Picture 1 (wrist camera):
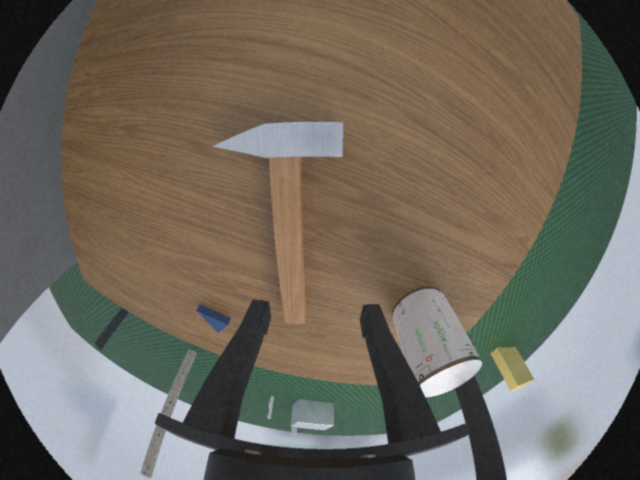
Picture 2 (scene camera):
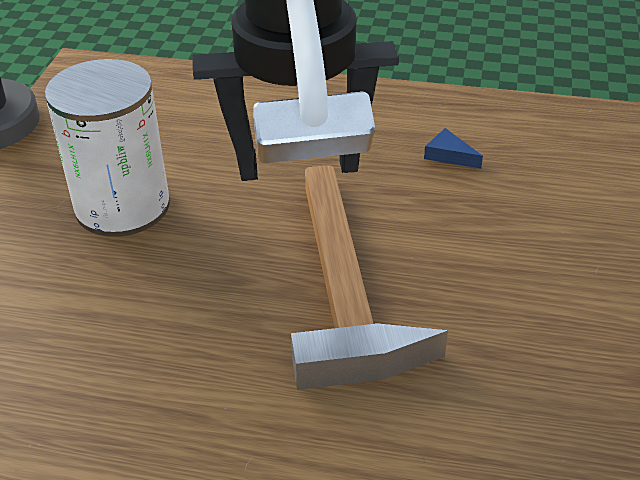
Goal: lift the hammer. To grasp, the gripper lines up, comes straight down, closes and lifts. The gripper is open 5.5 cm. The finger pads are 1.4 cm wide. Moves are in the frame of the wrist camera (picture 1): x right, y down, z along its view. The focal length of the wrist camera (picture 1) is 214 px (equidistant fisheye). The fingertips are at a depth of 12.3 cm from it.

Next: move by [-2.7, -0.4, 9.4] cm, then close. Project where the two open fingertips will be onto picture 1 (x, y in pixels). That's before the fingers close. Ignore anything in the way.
[265, 276] and [318, 278]

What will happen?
It swings in the fingers, since they grip too far from its center of mass.
